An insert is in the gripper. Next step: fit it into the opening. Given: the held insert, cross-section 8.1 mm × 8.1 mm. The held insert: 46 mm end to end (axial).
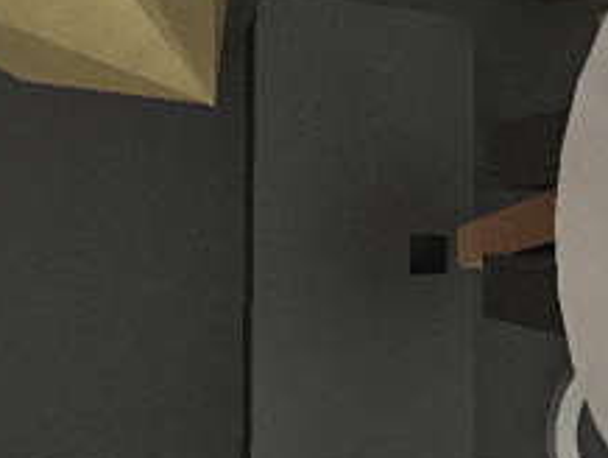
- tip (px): (475, 247)
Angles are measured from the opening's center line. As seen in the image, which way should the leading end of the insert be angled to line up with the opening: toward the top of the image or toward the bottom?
top
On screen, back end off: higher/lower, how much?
Higher, 6°
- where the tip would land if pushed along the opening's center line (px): (458, 248)
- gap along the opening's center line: 10 mm
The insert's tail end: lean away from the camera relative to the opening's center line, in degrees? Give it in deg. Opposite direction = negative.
1
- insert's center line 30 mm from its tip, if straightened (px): (542, 244)
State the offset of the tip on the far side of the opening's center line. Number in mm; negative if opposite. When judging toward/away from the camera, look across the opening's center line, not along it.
7
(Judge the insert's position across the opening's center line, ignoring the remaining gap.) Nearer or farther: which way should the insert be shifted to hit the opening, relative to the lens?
Nearer
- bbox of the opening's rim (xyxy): [409, 234, 447, 274]
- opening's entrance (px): (428, 254)
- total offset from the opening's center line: 7 mm
